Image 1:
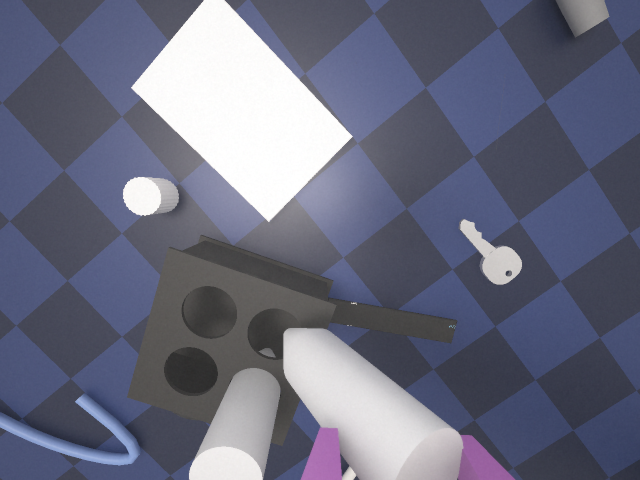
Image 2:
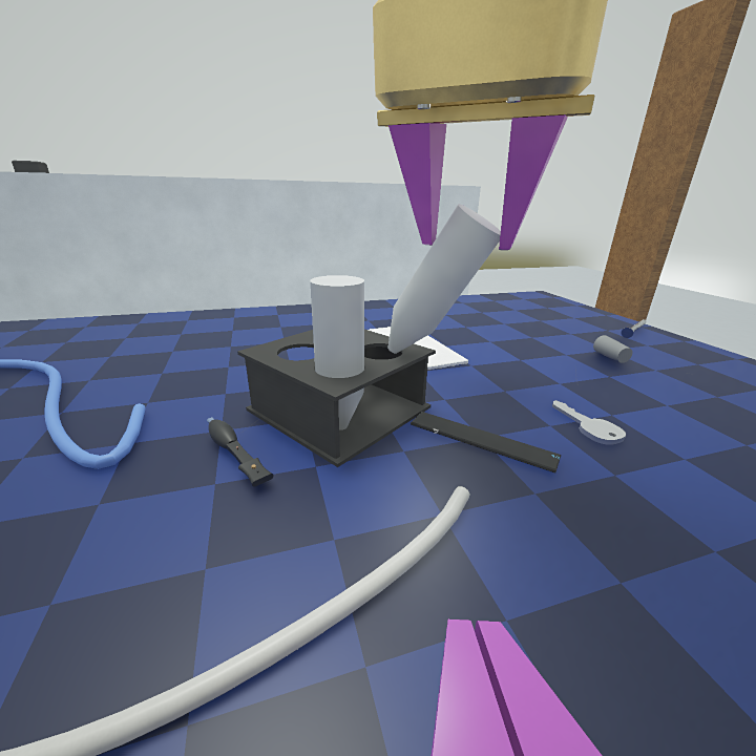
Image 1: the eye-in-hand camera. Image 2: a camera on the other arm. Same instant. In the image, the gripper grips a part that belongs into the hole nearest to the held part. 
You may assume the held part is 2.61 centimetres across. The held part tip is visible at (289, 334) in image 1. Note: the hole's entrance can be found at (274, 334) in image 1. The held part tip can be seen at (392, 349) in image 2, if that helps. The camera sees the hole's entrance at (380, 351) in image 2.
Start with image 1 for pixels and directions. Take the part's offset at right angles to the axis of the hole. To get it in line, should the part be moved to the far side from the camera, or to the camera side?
To the far side from the camera, 2.9 mm.
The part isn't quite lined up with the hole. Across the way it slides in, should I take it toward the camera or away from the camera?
away
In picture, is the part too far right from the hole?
Yes
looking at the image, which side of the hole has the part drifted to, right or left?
right
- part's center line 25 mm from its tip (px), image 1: (314, 360)
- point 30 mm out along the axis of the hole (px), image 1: (263, 371)
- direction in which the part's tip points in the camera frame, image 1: [-0.50, -0.15, 0.85]
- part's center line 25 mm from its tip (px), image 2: (415, 316)
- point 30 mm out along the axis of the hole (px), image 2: (381, 301)
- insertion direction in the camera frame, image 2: [-0.02, 0.90, 0.43]
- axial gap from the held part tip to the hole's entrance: 1.8 mm
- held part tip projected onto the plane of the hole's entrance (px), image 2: (392, 352)
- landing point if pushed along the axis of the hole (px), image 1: (289, 332)
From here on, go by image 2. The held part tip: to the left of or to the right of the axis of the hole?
right
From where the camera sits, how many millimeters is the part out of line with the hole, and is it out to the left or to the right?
7.3 mm, to the right
